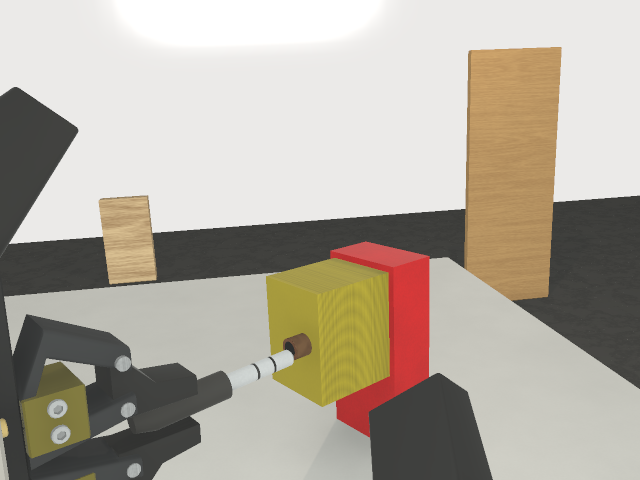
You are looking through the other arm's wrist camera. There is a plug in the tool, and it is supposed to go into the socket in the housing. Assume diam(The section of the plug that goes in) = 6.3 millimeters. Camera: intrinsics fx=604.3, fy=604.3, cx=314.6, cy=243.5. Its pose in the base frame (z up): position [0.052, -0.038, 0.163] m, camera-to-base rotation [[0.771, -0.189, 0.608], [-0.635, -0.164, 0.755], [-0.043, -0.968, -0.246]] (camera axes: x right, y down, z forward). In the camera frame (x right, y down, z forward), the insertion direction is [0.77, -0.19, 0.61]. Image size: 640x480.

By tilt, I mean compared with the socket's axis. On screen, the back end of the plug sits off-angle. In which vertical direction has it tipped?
Down
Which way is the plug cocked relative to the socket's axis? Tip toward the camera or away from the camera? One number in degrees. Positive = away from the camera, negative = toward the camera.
-1
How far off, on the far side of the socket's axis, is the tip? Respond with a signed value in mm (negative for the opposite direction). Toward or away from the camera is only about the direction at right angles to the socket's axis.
-5
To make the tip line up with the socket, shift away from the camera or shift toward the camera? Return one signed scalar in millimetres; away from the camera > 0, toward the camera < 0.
+5
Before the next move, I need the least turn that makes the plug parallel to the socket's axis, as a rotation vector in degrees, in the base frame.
[0, 2, 0]
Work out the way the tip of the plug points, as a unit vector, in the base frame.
[1.00, 0.00, 0.04]
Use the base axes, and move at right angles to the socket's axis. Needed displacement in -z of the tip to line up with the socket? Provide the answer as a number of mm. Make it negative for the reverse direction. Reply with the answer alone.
0
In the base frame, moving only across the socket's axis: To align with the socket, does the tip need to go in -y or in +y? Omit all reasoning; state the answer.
+y
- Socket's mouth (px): (289, 349)
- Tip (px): (290, 356)
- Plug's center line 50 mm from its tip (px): (174, 405)
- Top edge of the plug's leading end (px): (288, 351)
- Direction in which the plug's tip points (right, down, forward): [0.77, -0.22, 0.60]
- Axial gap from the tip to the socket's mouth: 4 mm
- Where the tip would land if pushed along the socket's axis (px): (297, 353)
